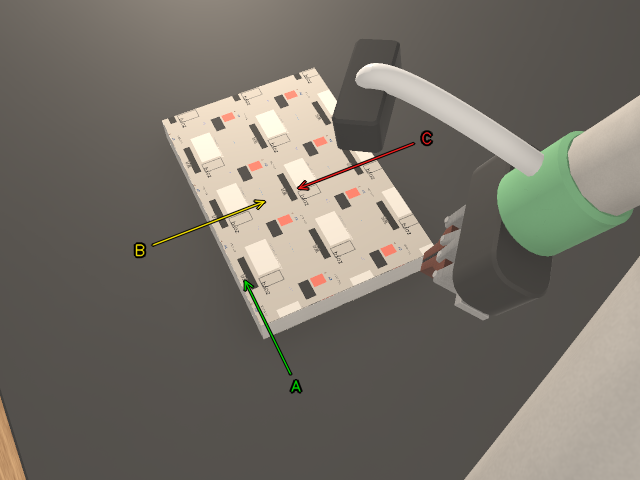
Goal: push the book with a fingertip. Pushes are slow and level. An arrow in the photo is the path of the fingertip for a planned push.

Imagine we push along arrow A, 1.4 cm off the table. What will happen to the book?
It slides, and turns clockwise by about 15° (seen from above).

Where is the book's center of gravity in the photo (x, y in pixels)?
(291, 189)
